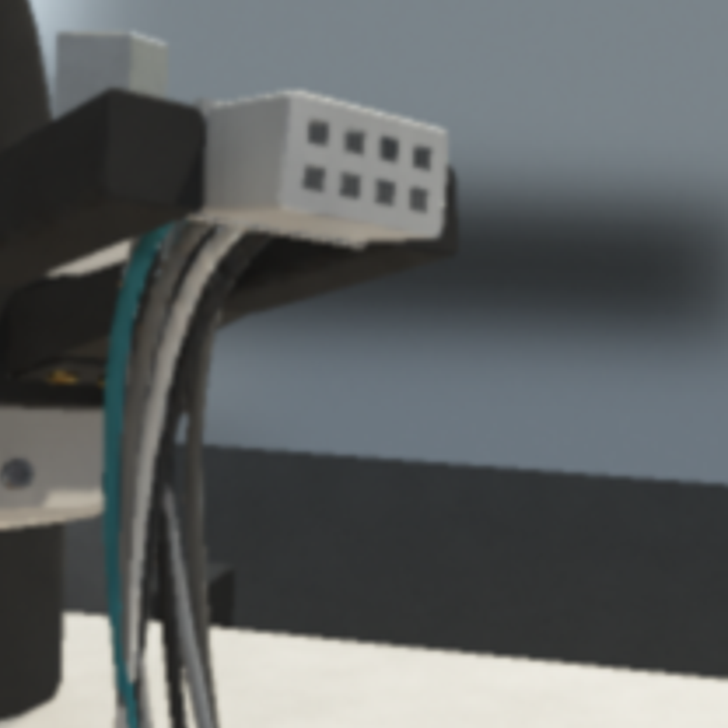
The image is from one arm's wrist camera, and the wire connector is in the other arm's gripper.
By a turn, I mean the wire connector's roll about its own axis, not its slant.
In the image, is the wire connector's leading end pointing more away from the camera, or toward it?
toward
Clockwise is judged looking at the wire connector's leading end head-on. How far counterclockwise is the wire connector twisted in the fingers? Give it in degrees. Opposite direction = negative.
0
